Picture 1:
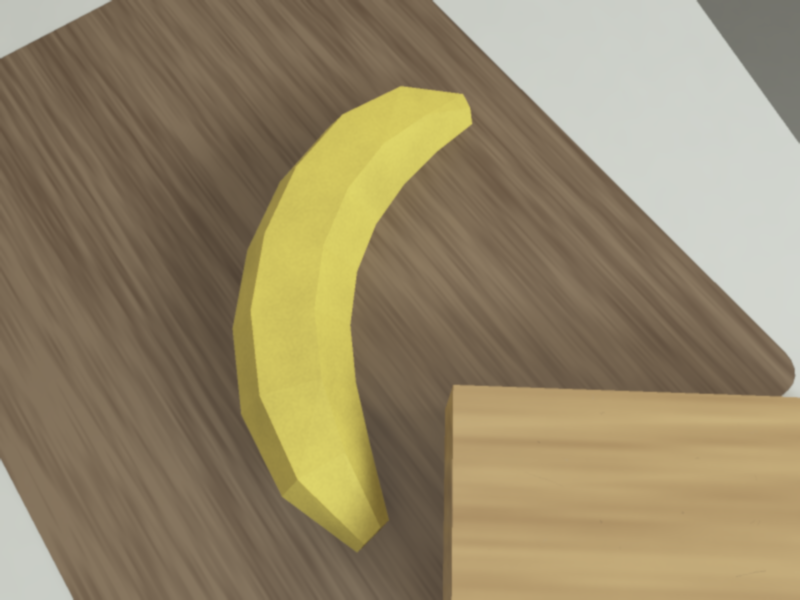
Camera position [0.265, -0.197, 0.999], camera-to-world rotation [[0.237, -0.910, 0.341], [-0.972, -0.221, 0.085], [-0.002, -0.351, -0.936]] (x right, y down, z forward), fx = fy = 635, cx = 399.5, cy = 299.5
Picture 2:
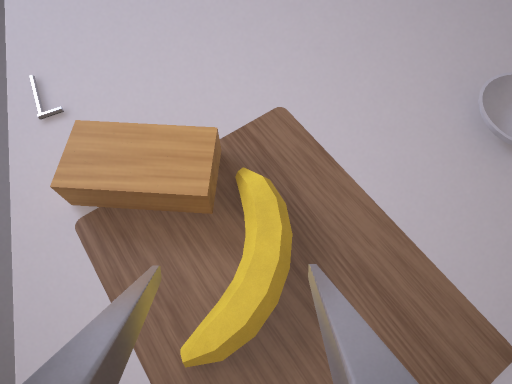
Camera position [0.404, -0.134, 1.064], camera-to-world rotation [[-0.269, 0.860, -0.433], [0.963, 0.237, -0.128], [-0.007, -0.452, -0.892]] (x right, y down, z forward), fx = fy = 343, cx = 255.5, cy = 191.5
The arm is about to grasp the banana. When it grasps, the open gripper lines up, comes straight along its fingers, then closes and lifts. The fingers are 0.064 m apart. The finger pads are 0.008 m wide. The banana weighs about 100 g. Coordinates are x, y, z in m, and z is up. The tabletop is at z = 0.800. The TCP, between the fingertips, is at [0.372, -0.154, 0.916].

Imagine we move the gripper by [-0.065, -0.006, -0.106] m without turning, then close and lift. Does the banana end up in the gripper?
Yes.

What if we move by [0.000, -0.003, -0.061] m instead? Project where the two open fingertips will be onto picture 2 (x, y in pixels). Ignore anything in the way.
[182, 295] and [290, 294]

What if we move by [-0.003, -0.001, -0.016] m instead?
[170, 273] and [303, 272]

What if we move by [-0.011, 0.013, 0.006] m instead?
[194, 252] and [344, 250]

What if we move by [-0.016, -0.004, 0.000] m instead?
[166, 236] and [306, 234]

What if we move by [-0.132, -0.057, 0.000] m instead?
[159, 43] and [261, 42]

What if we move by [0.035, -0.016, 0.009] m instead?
[79, 344] and [250, 342]

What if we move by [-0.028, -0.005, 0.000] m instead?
[173, 212] and [309, 210]

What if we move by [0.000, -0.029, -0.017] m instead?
[115, 265] and [245, 263]
